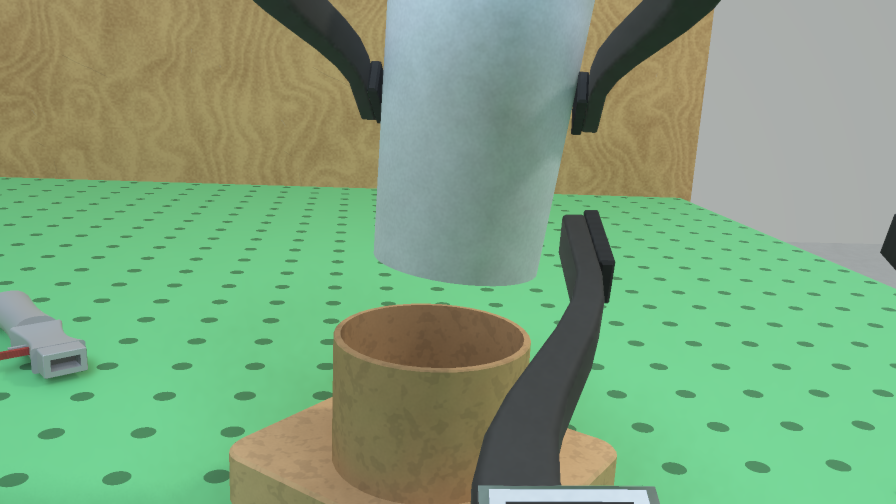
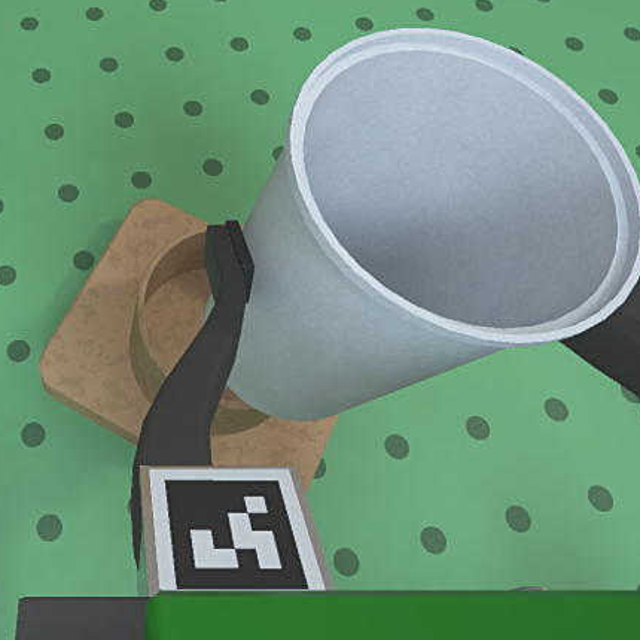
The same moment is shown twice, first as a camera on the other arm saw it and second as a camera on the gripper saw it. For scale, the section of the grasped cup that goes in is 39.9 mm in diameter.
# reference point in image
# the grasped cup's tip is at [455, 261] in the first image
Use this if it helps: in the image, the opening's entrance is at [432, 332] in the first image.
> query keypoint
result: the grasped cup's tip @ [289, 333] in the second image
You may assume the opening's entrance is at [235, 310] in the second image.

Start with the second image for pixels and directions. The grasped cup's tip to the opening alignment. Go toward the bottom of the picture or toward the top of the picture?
Up
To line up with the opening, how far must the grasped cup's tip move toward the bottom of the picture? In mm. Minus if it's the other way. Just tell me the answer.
-14.6
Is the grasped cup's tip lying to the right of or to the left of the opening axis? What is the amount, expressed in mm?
6.4 mm right
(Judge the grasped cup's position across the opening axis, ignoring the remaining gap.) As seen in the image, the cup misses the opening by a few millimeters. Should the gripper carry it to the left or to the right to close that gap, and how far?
To the left, 6.4 mm
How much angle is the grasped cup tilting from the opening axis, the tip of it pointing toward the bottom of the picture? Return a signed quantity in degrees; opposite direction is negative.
0
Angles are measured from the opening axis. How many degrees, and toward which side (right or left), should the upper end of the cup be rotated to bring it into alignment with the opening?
4° to the left
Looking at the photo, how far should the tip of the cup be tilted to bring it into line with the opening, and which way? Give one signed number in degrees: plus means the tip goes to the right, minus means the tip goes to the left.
4°
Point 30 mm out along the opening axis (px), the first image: [437, 223]
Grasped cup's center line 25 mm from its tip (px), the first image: [469, 159]
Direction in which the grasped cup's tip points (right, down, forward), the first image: [-0.13, 0.96, 0.24]
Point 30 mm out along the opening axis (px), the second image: [261, 264]
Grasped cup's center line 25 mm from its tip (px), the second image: [334, 291]
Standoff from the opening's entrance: 24.1 mm
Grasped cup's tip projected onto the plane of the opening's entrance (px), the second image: [264, 363]
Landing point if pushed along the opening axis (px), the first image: [450, 354]
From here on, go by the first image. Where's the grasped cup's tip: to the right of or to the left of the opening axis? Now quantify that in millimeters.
5.0 mm right
